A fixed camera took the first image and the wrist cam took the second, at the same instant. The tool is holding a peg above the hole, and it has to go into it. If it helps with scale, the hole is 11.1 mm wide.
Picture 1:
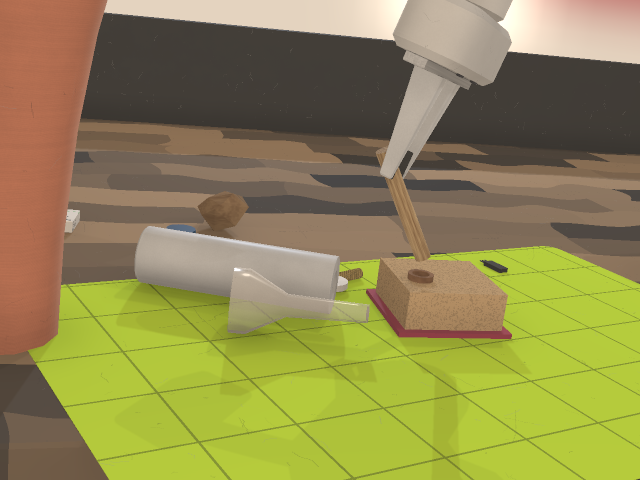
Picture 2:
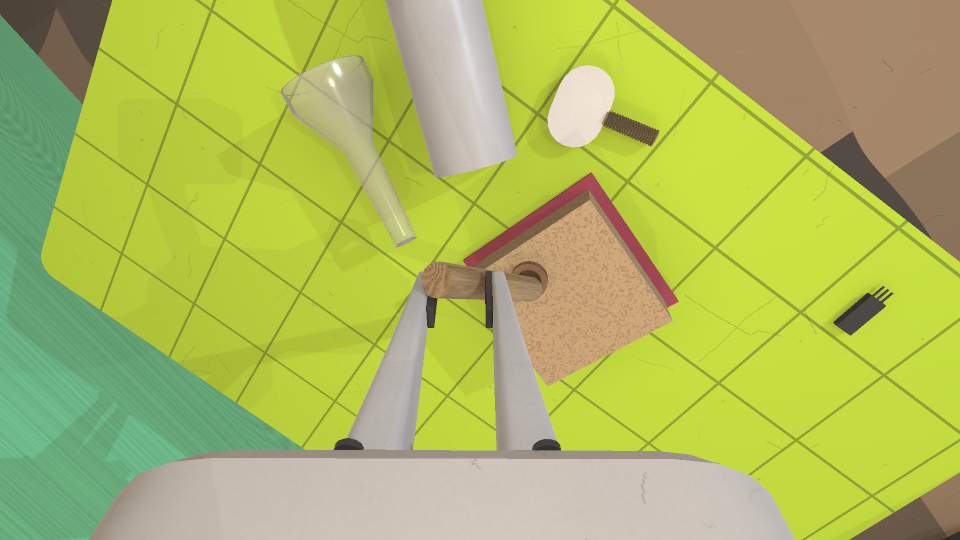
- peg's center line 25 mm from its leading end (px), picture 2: (508, 287)
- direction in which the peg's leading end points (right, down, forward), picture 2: [0.43, 0.07, 0.90]
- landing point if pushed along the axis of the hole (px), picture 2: (532, 280)
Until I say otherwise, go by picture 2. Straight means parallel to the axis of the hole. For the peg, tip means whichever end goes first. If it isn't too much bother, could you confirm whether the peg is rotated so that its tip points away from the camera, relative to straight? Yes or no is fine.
Yes
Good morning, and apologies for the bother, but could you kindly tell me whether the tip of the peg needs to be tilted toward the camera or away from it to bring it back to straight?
Toward
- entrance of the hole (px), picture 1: (421, 273)
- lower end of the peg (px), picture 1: (423, 257)
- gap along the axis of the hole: 11 mm
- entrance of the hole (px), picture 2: (528, 281)
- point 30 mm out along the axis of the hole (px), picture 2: (521, 309)
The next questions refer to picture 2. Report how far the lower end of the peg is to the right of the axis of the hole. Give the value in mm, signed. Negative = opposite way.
2
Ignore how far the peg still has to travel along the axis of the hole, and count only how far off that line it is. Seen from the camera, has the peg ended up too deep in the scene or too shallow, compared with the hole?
Too shallow
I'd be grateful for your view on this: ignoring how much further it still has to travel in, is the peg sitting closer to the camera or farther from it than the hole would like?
closer
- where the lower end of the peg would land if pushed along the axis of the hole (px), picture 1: (420, 272)
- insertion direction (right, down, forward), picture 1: [-0.11, 0.95, 0.29]
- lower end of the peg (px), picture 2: (530, 289)
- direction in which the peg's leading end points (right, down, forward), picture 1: [0.35, 0.86, 0.36]
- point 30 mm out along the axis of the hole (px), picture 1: (427, 230)
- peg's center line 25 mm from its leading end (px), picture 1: (411, 224)
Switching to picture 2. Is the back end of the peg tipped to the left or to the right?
left
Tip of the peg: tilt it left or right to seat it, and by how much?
Left by 20°
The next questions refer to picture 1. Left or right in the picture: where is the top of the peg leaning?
Left
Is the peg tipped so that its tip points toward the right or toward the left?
Its tip points toward the right.
